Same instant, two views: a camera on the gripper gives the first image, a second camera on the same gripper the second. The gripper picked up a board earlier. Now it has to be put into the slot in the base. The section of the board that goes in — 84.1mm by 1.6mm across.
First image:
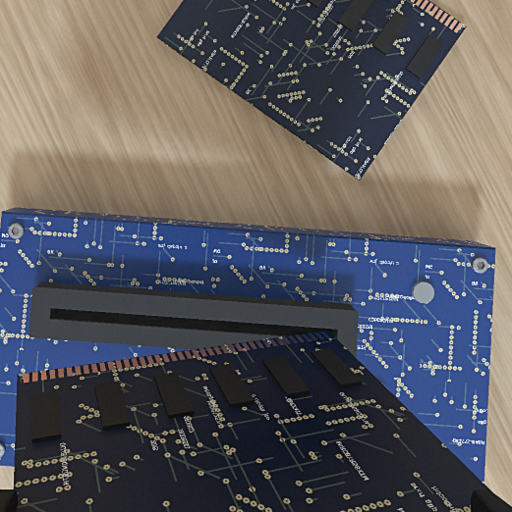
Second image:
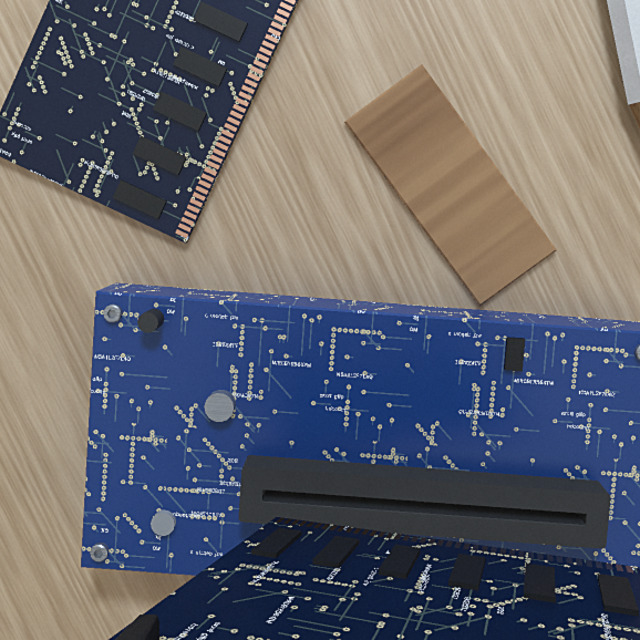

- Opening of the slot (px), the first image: (193, 324)
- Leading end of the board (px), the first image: (185, 352)
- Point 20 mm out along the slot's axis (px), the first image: (194, 347)
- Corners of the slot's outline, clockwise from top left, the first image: (52, 308), (335, 329), (334, 339), (52, 318)
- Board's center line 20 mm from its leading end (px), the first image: (209, 401)
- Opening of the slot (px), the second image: (424, 507)
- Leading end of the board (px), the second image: (442, 543)
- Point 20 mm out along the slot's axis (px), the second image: (433, 553)
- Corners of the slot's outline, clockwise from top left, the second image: (265, 490), (584, 513), (583, 525), (264, 501)
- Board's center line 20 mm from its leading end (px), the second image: (426, 577)
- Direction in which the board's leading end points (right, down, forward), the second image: [0.29, 0.17, 0.94]
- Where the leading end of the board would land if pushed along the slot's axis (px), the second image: (432, 501)
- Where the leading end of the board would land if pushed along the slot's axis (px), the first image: (186, 329)

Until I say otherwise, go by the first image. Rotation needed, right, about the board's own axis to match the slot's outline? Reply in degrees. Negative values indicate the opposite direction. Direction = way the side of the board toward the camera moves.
4.2

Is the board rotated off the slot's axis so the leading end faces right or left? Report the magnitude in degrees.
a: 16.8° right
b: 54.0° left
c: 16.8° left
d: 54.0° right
c

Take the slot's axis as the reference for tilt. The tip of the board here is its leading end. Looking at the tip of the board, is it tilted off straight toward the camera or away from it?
Toward

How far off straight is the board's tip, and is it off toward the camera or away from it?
12.5°, toward the camera

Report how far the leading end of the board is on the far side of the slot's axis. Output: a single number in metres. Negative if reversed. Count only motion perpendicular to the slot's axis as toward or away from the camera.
0.0017

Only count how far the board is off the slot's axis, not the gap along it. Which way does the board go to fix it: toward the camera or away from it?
Toward the camera, 1.7 mm.

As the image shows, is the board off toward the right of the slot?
No

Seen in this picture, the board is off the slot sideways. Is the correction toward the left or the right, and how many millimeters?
Toward the right, 2.2 mm

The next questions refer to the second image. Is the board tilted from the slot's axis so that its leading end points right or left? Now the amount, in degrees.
13.6° right

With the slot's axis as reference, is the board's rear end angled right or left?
Left
